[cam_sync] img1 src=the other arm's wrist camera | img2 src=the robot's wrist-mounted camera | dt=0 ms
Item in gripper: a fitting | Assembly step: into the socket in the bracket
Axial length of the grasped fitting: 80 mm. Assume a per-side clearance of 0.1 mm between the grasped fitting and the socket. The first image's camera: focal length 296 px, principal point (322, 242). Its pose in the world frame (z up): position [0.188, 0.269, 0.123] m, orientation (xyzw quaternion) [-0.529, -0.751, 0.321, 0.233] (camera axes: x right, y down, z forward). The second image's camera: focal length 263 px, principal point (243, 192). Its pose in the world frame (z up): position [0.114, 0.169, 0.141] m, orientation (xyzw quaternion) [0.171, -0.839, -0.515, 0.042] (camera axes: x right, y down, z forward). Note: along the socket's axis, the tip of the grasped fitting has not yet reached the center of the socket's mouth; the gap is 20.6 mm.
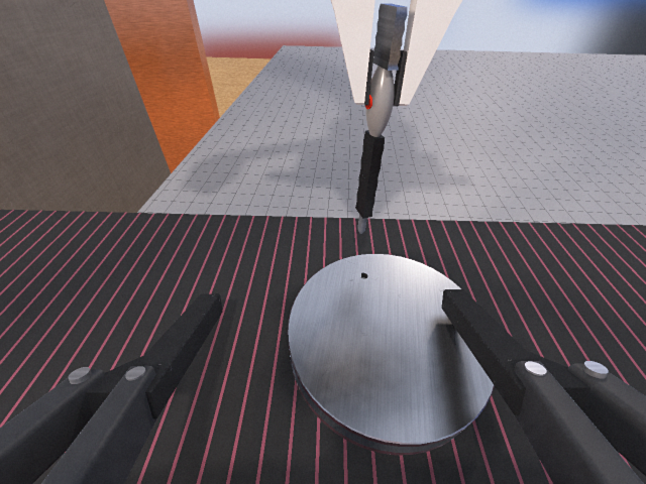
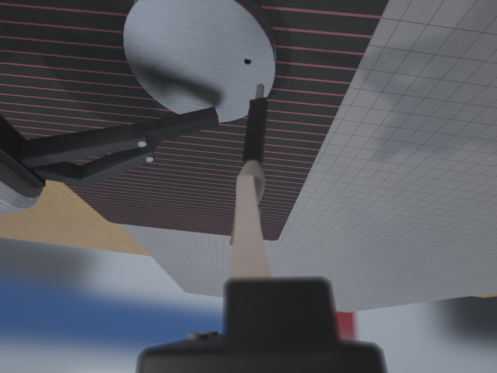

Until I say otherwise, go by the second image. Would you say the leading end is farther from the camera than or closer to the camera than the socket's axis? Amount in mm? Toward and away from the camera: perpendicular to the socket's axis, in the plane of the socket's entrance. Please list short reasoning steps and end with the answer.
The second image: leading end at (260, 85), socket at (247, 61)
The first image: leading end at (360, 232), socket at (363, 275)
Let g be the gap along the axis, d the offset away from the second image's camera, and s the offset to the right in the second image
s ≈ 8.0 mm
In the second image it looks 9.1 mm out along the axis: 0.59 g + 0.81 d - 0.04 s = 9.1
In the first image it looks -4.4 mm across the axis (right is positive): 0.99 d - 0.14 s = -4.4
Solving: g = 20.5 mm, d = -3.3 mm
Final answer: closer, 3.3 mm
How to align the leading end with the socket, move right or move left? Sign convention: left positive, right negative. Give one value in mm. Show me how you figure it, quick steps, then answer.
Leading end at (260, 85), socket at (247, 61)
Gap along the axis ≈ 20.6 mm
Pushed straight in, it lands at (263, 57)
Its miss has a component of 15.3 px right
Scale that way ≈ 1.91 px/mm
Offset = 15.3 / 1.91 = 8.0 mm
Final answer: 8.0
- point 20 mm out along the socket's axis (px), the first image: (368, 245)
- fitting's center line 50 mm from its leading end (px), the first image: (376, 119)
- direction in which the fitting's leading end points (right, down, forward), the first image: [-0.02, 0.73, 0.68]
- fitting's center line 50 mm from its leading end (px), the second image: (251, 173)
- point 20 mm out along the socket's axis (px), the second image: (243, 87)
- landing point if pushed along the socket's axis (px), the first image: (356, 263)
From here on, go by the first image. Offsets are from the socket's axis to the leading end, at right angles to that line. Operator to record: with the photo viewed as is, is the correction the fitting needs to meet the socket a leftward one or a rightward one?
Rightward
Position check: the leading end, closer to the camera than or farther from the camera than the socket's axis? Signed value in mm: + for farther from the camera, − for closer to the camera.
7.6
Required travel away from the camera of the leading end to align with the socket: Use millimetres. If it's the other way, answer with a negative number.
-7.6
